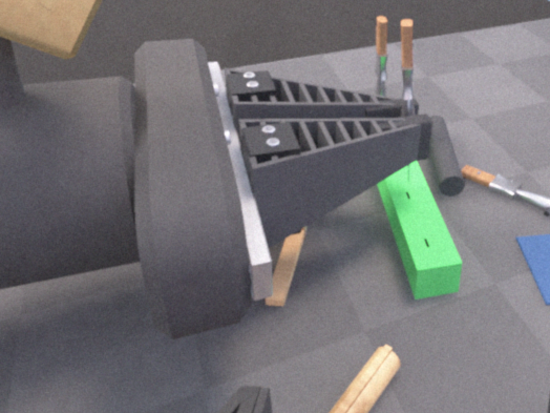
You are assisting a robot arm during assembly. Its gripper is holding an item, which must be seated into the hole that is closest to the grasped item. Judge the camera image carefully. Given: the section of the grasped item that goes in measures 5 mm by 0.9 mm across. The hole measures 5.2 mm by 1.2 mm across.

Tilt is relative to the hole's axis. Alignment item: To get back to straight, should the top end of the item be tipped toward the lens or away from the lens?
The top end should be tipped 2° toward the lens.
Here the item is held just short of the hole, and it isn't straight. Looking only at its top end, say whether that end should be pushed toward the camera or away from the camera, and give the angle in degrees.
Toward the camera, 2°
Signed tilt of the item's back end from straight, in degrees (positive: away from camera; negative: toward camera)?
+2°
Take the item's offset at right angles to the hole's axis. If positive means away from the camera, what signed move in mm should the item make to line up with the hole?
-4 mm
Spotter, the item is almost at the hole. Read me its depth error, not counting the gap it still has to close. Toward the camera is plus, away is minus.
-4 mm
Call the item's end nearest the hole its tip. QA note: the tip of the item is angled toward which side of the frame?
Right
